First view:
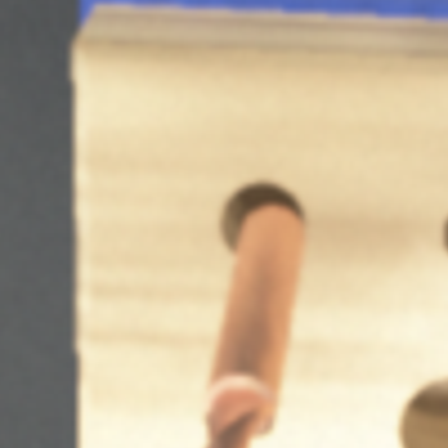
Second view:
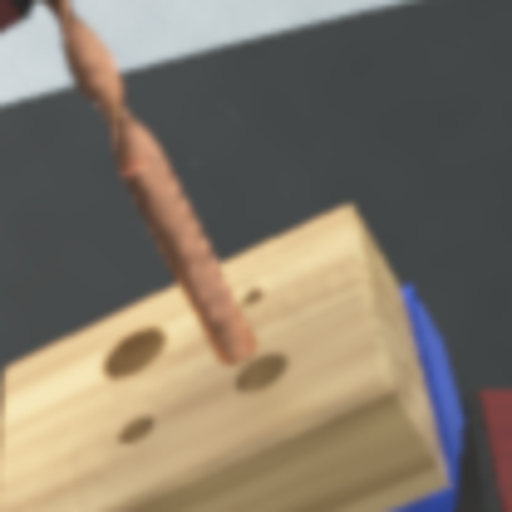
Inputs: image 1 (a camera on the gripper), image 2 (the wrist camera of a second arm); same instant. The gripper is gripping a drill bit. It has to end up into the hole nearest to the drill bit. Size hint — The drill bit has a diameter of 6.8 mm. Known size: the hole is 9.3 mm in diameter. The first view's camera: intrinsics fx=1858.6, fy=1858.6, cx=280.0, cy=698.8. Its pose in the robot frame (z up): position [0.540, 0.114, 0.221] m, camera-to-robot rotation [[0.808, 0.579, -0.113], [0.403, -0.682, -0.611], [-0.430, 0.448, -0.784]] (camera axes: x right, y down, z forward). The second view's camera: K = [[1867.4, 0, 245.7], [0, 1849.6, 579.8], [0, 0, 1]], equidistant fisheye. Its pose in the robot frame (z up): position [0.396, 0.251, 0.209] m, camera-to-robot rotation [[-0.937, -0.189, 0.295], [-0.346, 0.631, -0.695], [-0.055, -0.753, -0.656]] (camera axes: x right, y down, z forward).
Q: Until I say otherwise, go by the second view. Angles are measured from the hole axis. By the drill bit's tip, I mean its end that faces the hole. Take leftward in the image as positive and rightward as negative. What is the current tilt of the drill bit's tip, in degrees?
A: 5.4°

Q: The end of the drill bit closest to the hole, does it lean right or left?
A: It leans left.

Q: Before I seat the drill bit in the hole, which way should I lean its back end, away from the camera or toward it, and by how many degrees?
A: Toward the camera, by 8.3 degrees.

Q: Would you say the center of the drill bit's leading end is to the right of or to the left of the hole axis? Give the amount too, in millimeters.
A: left, 1.4 mm
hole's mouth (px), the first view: (263, 224)
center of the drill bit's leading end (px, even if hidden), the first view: (274, 234)
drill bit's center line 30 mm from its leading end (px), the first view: (246, 379)
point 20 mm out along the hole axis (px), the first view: (256, 283)
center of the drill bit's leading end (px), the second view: (239, 355)
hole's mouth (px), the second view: (261, 372)
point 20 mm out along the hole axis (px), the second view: (201, 280)
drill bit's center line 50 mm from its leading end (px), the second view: (98, 80)
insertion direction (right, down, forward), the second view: [0.46, 0.65, 0.60]
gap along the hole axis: 4.9 mm
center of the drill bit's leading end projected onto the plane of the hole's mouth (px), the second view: (254, 377)
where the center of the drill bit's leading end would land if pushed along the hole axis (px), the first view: (275, 220)
